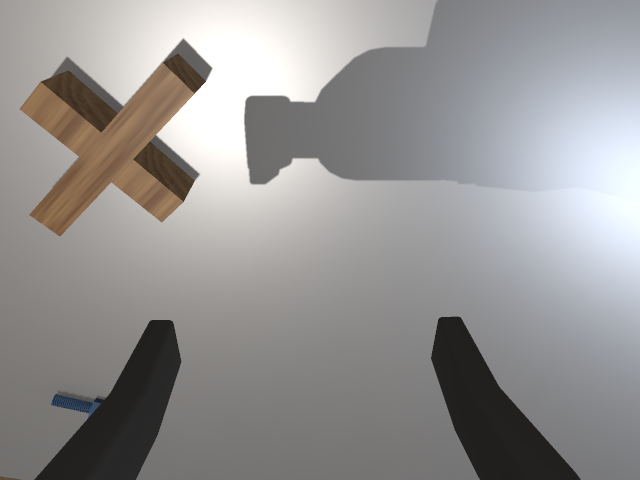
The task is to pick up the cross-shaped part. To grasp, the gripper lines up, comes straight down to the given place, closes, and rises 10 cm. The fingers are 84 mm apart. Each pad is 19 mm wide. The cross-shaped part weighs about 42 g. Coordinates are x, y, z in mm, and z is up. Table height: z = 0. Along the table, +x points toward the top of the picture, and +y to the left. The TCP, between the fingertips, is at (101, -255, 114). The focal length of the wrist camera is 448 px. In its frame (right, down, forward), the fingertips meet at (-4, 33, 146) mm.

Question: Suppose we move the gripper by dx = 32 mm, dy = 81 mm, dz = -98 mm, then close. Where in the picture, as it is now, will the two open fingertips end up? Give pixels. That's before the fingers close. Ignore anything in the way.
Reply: (45, 148) and (224, 148)

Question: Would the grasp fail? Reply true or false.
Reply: false

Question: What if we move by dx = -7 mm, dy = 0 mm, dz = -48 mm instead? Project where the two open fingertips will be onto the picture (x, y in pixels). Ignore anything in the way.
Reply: (207, 275) and (404, 274)

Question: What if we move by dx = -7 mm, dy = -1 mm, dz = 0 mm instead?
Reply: (183, 357) and (434, 354)

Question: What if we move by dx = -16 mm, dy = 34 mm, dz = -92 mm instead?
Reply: (160, 241) and (322, 240)

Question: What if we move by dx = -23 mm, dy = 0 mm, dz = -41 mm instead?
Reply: (209, 314) and (404, 312)
